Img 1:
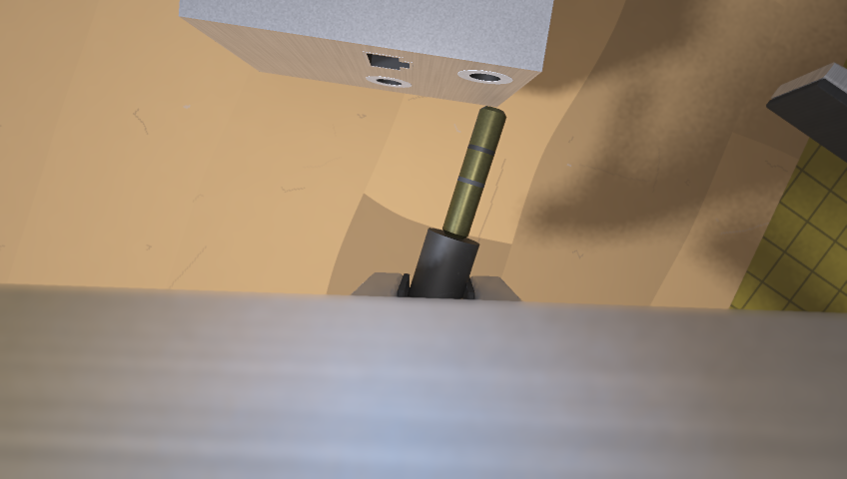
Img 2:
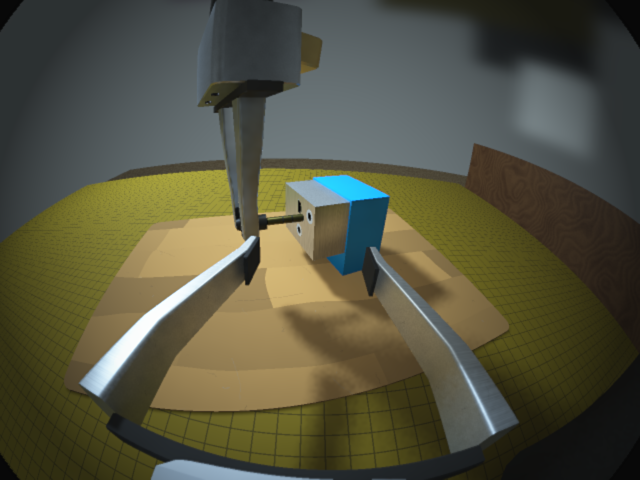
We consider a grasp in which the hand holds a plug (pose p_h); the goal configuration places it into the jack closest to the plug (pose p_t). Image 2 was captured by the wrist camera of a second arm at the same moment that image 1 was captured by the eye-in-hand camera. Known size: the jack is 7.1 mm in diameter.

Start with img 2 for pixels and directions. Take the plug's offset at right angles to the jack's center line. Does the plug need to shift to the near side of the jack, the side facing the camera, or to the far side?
far

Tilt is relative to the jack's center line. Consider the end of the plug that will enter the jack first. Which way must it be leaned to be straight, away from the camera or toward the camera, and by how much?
Away from the camera, 8.5°

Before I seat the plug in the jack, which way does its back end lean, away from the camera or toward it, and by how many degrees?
Away from the camera, by 8.5 degrees.

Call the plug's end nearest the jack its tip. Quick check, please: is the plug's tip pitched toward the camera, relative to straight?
Yes

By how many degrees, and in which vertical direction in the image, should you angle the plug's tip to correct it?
3.2° up
